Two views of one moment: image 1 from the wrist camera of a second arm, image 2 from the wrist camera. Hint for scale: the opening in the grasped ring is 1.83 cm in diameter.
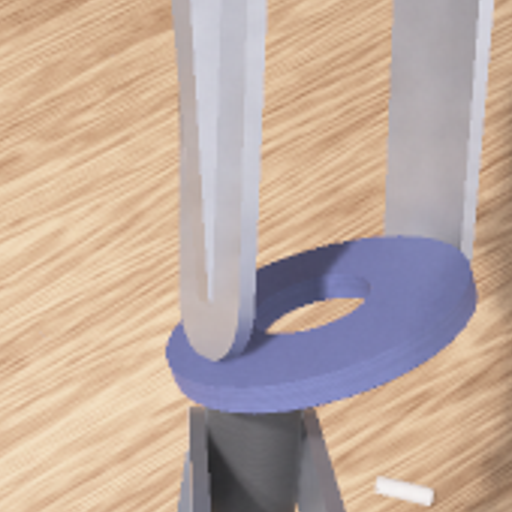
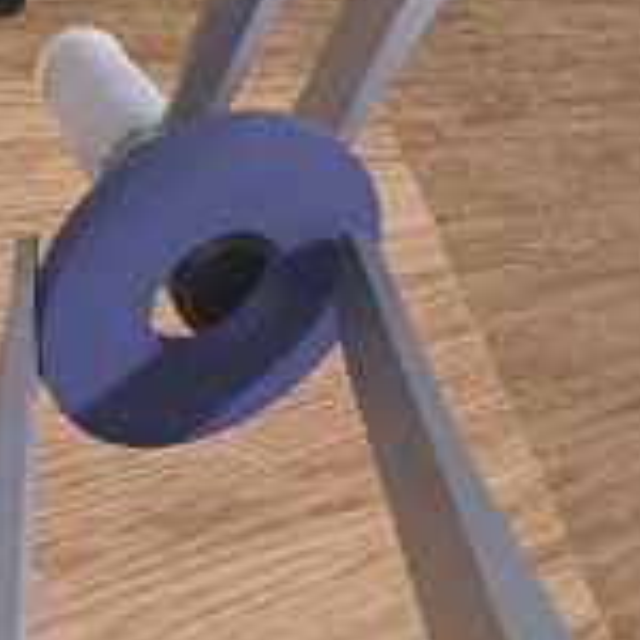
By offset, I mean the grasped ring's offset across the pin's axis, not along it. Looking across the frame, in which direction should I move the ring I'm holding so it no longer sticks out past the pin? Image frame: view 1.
To the left.
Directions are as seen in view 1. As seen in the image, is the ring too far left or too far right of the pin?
Too far right
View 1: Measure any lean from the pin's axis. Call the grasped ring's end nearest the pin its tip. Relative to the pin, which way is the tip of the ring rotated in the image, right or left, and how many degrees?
Right, 21 degrees
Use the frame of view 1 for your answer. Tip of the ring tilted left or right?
Right
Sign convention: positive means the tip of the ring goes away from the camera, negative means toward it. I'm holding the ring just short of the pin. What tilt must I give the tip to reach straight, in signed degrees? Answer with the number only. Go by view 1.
4
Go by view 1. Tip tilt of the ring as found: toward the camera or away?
As found, the tip is tilted 4° toward the camera.
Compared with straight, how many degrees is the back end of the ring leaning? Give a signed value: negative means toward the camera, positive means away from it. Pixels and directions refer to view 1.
+4°
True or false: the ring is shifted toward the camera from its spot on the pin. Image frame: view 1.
True
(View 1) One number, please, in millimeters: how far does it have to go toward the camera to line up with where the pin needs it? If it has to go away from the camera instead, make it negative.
-1 mm
